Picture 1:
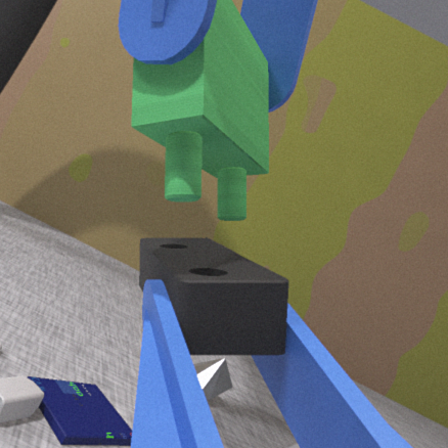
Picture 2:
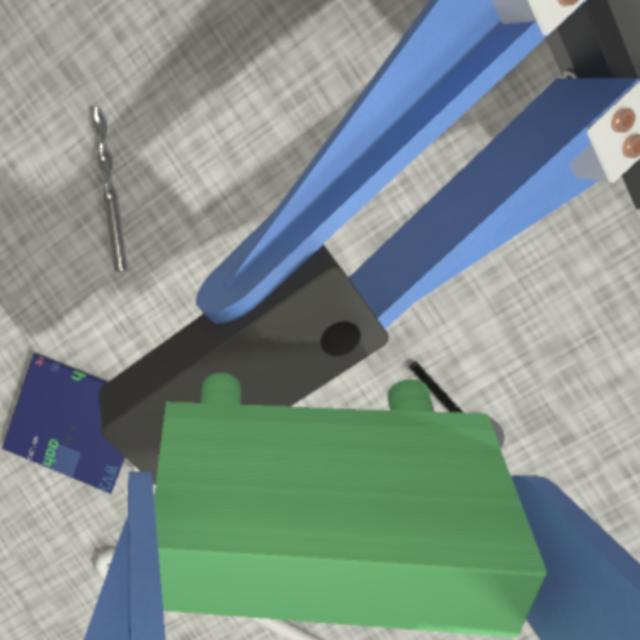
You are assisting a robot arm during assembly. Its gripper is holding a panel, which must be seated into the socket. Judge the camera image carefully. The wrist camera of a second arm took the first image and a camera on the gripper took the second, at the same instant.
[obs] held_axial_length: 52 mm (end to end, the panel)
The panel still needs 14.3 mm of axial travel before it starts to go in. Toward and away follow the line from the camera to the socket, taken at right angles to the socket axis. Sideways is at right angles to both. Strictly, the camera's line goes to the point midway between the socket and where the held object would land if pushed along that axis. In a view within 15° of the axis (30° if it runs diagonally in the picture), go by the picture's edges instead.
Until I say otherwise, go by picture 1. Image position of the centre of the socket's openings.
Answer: (188, 257)
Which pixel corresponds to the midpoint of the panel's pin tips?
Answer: (210, 210)
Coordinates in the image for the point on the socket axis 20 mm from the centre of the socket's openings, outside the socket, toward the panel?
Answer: (190, 188)
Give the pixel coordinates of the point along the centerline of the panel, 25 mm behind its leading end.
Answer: (211, 120)
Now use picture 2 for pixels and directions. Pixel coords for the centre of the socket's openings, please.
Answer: (269, 386)
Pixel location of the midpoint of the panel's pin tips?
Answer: (312, 389)
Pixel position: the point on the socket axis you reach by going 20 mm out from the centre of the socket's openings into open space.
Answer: (291, 437)
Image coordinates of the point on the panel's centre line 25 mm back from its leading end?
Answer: (321, 472)
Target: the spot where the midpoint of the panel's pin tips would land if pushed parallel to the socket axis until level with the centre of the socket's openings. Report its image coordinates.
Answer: (295, 355)
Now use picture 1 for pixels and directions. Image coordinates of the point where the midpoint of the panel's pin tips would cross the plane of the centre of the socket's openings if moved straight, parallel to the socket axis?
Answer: (208, 263)
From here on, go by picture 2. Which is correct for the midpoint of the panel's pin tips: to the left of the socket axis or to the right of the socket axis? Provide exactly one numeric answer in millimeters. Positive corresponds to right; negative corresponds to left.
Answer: 8.3
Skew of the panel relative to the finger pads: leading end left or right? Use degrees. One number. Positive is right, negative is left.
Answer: 7.5
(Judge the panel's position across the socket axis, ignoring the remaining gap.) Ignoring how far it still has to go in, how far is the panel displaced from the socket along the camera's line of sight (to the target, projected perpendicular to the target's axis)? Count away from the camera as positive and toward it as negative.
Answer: -5.0 mm
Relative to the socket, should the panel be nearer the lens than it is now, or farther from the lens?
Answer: Farther
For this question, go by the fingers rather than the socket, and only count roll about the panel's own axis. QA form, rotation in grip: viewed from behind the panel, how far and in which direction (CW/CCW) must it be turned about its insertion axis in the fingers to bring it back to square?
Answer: 4.4° CW
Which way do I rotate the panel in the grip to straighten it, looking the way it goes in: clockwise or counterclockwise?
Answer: clockwise
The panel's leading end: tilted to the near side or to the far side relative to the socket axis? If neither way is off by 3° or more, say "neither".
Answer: neither
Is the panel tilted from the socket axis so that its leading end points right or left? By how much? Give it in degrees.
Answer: 12.9° right
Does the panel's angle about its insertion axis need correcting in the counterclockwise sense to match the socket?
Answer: Yes.
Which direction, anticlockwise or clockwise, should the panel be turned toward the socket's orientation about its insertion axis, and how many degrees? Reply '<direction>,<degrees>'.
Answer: anticlockwise,35.4
